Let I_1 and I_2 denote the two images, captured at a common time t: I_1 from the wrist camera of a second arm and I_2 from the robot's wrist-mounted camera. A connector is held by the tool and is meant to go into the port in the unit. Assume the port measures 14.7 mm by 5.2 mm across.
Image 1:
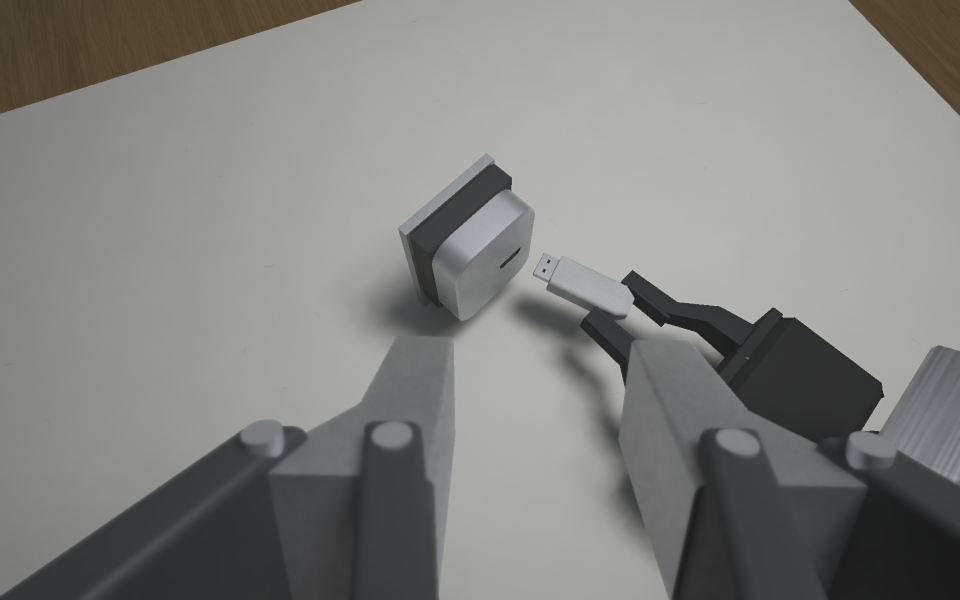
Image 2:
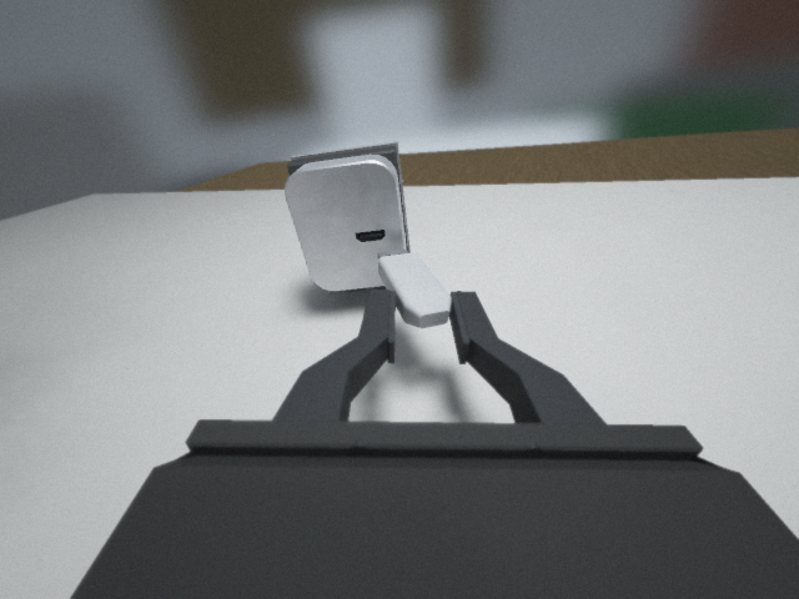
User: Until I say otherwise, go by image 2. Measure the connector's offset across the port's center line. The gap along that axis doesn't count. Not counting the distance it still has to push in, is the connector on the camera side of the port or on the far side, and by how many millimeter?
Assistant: On the far side, 3.8 mm.

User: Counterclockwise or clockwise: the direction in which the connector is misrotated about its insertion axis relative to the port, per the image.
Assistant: clockwise

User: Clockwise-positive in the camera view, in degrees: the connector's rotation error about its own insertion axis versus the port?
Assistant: 8.4°

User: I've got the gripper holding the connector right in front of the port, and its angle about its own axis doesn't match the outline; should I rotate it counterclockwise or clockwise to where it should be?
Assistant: Rotate it 8.4° counterclockwise.

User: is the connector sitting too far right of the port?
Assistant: yes

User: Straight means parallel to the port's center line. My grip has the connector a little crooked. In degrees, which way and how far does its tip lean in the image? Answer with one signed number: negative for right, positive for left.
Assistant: 18.5°

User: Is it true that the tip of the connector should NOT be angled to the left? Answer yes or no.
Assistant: yes

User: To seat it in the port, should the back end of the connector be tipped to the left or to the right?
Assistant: left
